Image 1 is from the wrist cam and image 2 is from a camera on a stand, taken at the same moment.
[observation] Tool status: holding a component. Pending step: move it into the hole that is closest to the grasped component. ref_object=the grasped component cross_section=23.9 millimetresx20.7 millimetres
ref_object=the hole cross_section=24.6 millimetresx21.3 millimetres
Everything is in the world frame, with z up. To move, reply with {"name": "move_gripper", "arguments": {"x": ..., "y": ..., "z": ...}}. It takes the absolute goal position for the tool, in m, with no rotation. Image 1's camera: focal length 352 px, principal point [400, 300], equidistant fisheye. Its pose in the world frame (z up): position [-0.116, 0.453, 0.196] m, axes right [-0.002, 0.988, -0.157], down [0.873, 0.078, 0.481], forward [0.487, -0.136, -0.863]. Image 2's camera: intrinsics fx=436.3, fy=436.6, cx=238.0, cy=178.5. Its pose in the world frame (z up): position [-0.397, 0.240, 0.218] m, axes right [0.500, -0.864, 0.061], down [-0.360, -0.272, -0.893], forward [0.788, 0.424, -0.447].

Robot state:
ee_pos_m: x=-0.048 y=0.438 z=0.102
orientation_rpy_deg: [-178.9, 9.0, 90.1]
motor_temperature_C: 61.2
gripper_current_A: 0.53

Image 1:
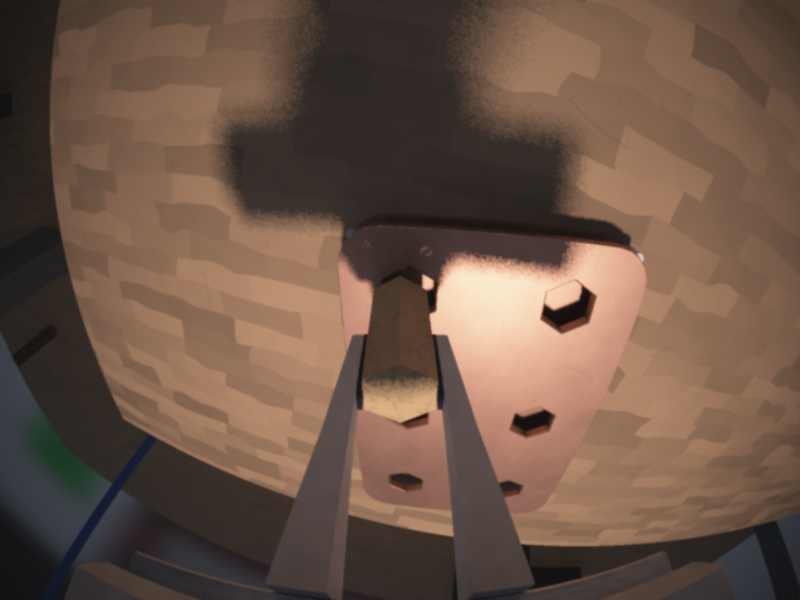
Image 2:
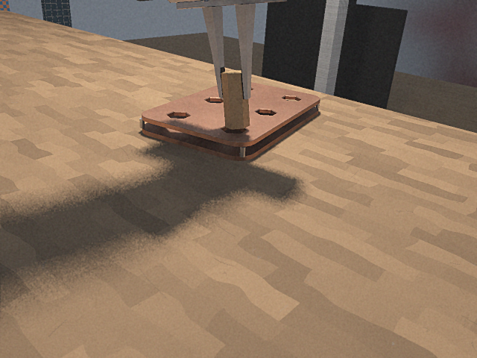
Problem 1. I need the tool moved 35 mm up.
{"name": "move_gripper", "arguments": {"x": -0.048, "y": 0.438, "z": 0.137}}
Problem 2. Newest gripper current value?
0.53 A
